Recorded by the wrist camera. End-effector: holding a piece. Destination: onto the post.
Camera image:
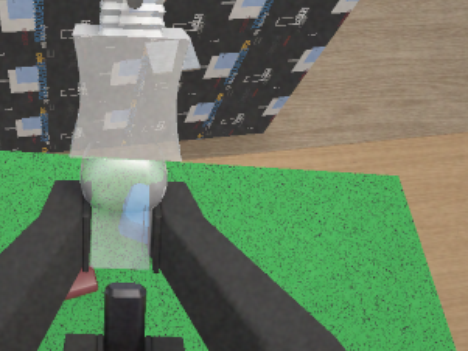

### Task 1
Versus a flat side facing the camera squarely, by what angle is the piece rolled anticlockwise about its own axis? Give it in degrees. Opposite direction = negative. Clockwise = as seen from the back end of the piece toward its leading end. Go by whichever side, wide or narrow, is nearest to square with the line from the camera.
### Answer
3

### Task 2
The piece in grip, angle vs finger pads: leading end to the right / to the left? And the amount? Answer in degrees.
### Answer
left, 1 deg

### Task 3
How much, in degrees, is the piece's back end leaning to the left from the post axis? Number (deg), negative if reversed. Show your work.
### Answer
Leading end at [119, 257]
50 mm back along its center line: [128, 70]
If it were straight, that would be at [124, 70]
The difference has a component of 3.5 px to the right
At about 4.22 px/mm, that's 3.5 / 4.22 = 0.8 mm
Its back end leans asin(0.8 / 50) = 1° that way, so its leading end points to the left
Answer: -1

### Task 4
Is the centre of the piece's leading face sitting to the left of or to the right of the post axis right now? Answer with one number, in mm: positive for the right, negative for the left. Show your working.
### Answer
Leading end at [119, 257], post at [125, 286]
Gap along the axis ≈ 8.3 mm
Pushed straight on, it lands at [118, 286]
Its miss has a component of 7.6 px to the left
Scale that way ≈ 3.84 px/mm
Offset = 7.6 / 3.84 = 2.0 mm
Answer: -2.0

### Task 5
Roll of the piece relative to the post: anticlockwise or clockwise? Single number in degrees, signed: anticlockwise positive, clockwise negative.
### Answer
1
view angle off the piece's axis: 55 deg
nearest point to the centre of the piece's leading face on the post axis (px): [126, 257]
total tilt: 1 deg
